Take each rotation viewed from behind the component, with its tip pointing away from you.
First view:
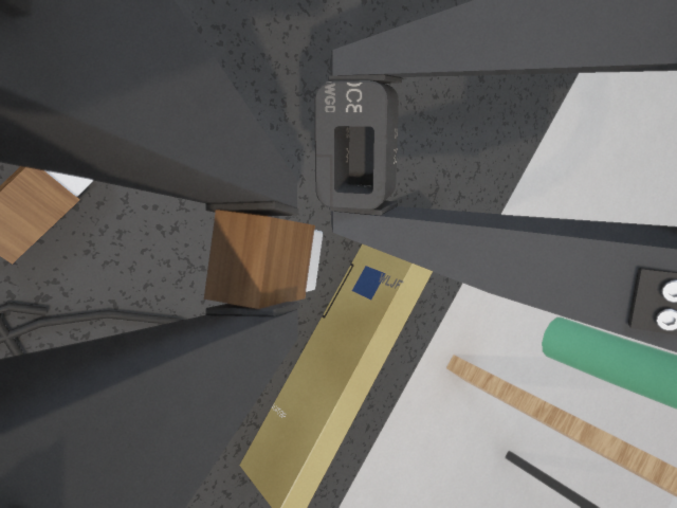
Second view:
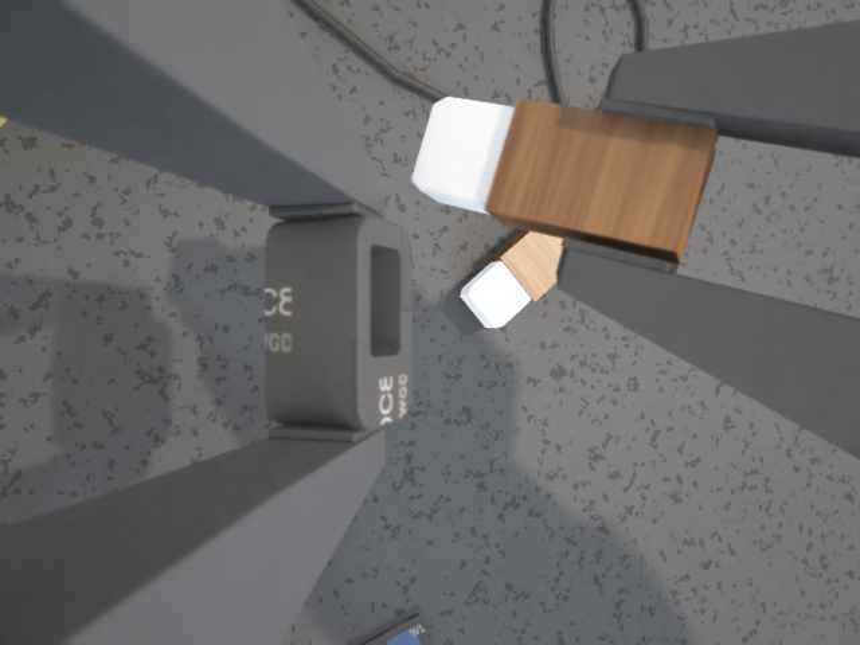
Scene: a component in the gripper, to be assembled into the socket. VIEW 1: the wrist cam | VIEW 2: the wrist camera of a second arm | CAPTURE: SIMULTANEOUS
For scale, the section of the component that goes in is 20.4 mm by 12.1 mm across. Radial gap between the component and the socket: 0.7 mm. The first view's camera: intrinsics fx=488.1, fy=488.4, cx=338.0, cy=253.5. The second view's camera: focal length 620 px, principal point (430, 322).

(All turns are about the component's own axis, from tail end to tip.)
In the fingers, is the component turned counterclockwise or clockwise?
Clockwise
